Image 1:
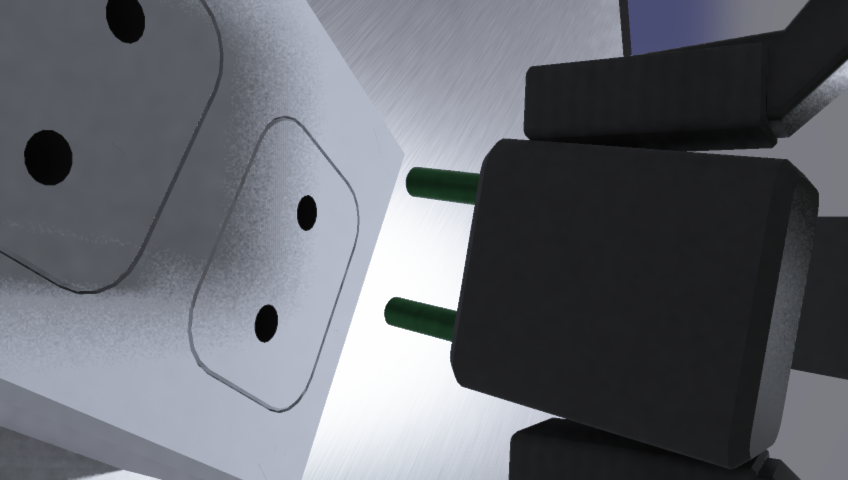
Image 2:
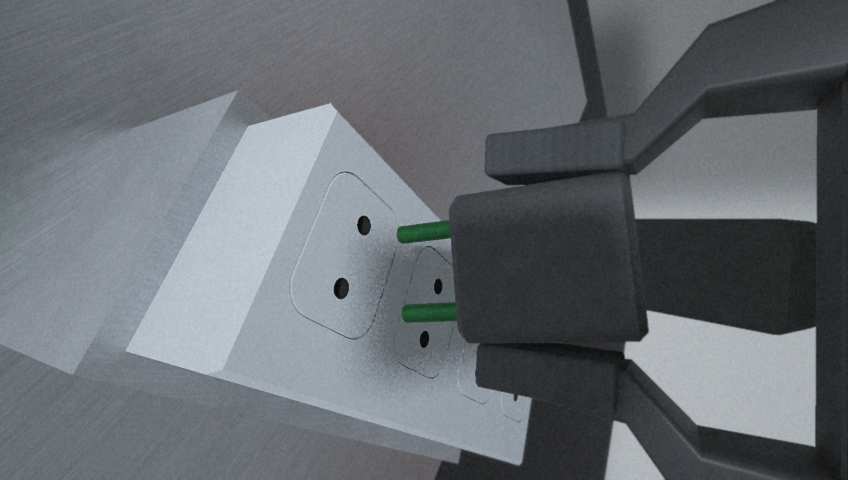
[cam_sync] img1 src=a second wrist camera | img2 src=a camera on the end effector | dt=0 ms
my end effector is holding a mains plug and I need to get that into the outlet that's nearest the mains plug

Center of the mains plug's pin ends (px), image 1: (401, 246)
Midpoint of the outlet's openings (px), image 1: (287, 266)
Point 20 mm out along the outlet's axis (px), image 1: (404, 276)
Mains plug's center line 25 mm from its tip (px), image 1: (557, 275)
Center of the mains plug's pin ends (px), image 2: (402, 274)
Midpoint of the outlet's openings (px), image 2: (353, 255)
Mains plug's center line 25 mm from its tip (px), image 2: (503, 265)
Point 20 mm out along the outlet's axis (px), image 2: (413, 256)
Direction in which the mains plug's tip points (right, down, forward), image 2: [-0.91, 0.11, 0.40]
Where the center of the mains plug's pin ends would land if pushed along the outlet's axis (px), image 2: (347, 272)
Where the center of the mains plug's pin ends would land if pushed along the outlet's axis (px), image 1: (297, 238)

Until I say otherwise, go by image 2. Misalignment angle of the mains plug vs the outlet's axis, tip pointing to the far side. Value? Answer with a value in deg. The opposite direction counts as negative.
-10

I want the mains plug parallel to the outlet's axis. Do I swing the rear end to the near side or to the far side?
Near side

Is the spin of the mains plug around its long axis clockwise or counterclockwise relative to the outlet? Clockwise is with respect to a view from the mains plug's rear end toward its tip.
Counterclockwise

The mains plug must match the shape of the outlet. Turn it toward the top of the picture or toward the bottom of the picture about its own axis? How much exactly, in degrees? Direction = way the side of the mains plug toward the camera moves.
Up, 25 deg

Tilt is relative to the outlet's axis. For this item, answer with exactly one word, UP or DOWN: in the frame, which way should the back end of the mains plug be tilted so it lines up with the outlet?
DOWN

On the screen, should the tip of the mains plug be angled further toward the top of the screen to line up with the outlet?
Yes

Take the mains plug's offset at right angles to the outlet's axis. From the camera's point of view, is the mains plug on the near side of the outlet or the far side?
The near side.

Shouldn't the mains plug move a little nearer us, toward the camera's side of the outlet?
No

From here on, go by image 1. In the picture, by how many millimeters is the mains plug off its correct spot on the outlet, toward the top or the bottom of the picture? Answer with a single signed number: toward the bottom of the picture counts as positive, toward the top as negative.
-4.4 mm

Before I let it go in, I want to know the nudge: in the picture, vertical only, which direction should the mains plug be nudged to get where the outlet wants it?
Down

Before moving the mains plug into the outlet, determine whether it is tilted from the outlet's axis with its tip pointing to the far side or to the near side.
Far side

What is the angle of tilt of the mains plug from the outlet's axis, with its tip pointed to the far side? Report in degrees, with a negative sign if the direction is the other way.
10
